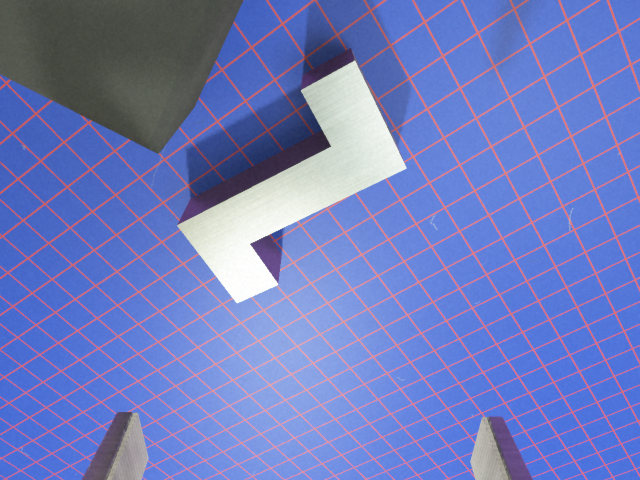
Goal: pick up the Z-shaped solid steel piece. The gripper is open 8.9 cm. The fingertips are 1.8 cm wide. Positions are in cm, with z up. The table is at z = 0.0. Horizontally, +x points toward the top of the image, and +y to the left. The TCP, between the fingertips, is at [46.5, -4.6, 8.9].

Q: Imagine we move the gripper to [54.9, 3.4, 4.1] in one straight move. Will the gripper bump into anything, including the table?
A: Yes
